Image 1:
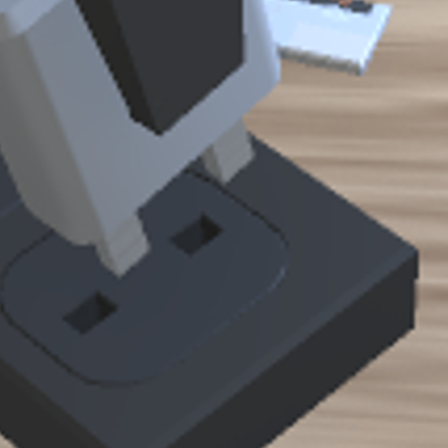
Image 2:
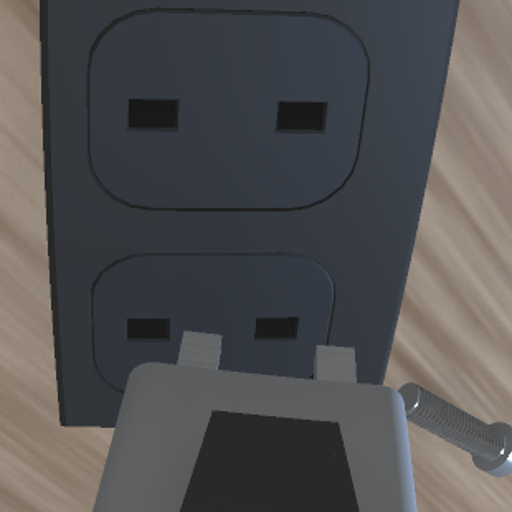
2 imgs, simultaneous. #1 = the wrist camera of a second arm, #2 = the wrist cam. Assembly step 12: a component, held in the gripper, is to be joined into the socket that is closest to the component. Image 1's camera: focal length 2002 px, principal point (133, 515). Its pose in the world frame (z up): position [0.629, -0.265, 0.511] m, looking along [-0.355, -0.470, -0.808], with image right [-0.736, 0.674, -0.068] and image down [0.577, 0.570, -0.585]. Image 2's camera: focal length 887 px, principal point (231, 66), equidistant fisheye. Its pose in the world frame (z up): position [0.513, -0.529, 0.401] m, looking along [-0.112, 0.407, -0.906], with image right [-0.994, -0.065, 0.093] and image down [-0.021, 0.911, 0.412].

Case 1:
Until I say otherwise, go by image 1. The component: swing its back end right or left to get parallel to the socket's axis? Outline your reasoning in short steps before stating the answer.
Tip at (179, 212)
10 mm back along its center line: (164, 168)
If it were straight, that would be at (176, 163)
The difference has a component of 12.1 px left
At about 6.79 px/mm, that's 12.1 / 6.79 = 1.8 mm
Its back end leans asin(1.8 / 10) = 10° that way, so its tip points right
Answer: right
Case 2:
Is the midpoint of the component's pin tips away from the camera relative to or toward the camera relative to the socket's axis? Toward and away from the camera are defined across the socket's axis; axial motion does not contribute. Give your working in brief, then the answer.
Image 1: tip at (179, 212), socket at (142, 273)
Image 2: tip at (268, 347), socket at (211, 330)
Let g be the gap along the axis, d the offset away from image 1's camera, and s the offset to the right in image 1
s ≈ 6.3 mm
In image 1 it looks 8.5 mm out along the axis: 0.68 g + 0.73 d - 0.01 s = 8.5
In image 2 it looks 4.0 mm out along the axis: 0.66 g - 0.51 d + 0.55 s = 4.0
Solving: g = 5.7 mm, d = 6.4 mm
Answer: away
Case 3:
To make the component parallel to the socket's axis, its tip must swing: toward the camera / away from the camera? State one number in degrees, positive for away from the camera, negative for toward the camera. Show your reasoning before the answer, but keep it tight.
Tip at (179, 212)
10 mm back along its center line: (164, 168)
If it were straight, that would be at (176, 163)
The difference has a component of 2.8 px toward the camera
At about 4.85 px/mm, that's 2.8 / 4.85 = 0.6 mm
Its back end leans asin(0.6 / 10) = 3° that way, so its tip points away from the camera
Answer: -3
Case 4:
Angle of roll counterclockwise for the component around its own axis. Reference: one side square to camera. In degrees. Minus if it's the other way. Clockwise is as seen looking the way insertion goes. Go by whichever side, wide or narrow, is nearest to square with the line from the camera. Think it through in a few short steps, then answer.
Across its tip, its midline runs from (111, 272) to (245, 153)
Square to the camera, that would run from (91, 244) to (267, 180)
So it's rolled about 28° counterclockwise
Answer: 28
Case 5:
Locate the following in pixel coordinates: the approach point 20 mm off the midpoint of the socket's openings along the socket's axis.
(133, 177)
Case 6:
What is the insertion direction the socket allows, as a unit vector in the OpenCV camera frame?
[0.07, 0.58, 0.81]
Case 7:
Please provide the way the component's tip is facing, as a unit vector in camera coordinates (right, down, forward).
[0.24, 0.51, 0.82]
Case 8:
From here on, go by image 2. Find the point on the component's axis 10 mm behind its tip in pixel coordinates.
(265, 386)
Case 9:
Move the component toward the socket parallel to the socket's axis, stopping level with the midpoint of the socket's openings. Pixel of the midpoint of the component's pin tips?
(264, 325)
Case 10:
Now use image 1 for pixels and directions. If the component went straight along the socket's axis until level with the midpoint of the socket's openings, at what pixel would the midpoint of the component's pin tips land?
(181, 238)
